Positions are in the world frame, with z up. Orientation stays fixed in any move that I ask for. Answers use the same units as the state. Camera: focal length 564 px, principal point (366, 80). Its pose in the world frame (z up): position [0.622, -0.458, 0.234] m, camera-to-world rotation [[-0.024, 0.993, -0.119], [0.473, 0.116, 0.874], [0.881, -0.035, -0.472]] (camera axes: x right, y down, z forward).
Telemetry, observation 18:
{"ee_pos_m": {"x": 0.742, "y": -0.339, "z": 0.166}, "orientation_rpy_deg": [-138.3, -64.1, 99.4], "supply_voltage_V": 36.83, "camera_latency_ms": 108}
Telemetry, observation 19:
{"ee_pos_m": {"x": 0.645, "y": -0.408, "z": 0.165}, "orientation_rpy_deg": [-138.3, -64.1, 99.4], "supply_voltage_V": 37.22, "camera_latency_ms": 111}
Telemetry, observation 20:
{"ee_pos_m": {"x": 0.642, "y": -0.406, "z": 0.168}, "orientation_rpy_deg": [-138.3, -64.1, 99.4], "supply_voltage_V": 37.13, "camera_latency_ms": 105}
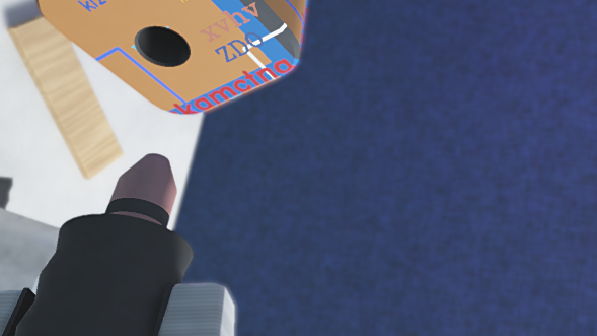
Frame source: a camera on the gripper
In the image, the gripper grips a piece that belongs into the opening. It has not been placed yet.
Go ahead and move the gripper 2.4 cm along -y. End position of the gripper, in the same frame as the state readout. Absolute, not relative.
{"x": 0.642, "y": -0.430, "z": 0.168}

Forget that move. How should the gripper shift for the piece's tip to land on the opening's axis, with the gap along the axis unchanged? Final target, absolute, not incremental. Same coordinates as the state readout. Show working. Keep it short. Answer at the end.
Now at {"x": 0.642, "y": -0.406, "z": 0.168}
Move by {"x": 0.001, "y": -0.002, "z": -0.007}
x: 0.642 + 0.001 = 0.643
y: -0.406 - 0.002 = -0.408
z: 0.168 - 0.007 = 0.161
Answer: {"x": 0.643, "y": -0.408, "z": 0.161}
